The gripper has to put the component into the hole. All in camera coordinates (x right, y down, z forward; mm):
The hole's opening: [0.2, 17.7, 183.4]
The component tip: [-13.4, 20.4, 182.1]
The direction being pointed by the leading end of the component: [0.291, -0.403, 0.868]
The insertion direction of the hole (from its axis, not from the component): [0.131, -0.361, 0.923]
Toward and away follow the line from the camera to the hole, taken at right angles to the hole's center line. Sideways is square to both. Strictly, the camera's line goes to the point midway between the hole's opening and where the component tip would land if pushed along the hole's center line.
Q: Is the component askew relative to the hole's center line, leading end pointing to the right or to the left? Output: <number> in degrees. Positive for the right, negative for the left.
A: 8
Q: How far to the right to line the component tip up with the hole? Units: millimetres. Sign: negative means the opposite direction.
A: 12
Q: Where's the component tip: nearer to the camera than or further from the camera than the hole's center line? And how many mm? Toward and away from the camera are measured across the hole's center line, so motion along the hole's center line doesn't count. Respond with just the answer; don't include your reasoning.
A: 6 mm further
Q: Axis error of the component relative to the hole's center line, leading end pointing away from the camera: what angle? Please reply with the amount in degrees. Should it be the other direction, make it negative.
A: -6
